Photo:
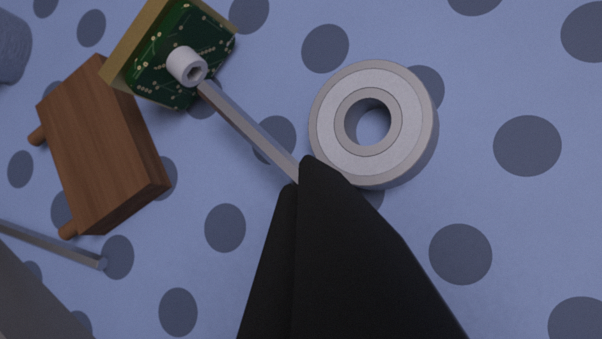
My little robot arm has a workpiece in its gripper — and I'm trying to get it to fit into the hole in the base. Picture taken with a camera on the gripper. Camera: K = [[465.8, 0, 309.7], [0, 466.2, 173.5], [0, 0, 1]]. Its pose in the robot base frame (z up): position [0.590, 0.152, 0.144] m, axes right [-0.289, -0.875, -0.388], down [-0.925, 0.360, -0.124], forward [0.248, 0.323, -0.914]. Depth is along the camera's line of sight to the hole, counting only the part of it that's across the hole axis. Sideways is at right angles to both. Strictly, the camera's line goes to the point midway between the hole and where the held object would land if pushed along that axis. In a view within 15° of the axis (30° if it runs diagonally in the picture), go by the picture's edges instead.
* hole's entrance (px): [194, 73]
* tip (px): [203, 85]
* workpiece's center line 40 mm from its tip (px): [287, 166]
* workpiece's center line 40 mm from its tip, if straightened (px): [287, 164]
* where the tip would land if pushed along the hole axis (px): [186, 70]

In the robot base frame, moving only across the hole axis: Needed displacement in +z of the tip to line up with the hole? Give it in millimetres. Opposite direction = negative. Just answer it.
-4.1

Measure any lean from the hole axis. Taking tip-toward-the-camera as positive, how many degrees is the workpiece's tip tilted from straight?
2.0 degrees

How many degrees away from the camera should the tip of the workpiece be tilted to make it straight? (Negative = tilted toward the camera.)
2.0°

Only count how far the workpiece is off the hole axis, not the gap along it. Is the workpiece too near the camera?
Yes

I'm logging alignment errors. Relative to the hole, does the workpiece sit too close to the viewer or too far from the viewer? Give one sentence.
It sits too close to the viewer.

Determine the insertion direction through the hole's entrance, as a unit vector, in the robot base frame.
[0.87, 0.49, 0.00]

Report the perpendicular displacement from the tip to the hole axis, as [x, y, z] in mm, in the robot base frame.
[0.1, -0.1, -4.1]

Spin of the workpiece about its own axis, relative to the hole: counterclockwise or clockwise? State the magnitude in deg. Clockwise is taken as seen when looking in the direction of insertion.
clockwise, 6.6°

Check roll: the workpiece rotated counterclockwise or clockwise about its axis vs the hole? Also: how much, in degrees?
clockwise, 6.6°
